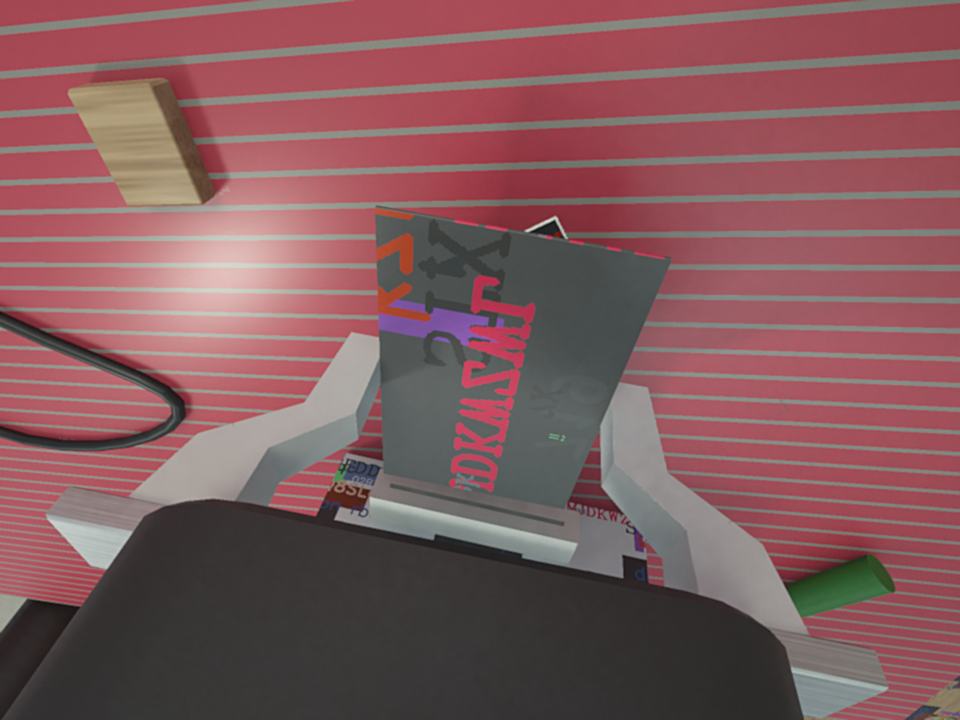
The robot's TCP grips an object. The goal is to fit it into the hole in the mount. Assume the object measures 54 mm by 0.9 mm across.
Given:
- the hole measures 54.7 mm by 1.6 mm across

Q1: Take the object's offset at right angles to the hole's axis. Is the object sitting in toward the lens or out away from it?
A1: in
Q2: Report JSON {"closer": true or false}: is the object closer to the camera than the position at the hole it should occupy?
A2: {"closer": true}
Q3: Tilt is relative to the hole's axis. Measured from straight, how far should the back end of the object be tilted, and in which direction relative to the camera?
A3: 3.2°, away from the camera
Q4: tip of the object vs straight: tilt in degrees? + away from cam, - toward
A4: +3.2°
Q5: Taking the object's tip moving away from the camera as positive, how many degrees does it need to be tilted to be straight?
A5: -3.2°
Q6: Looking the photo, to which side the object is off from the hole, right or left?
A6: Left
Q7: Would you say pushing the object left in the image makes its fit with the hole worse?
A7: Yes
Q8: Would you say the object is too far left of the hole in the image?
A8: Yes
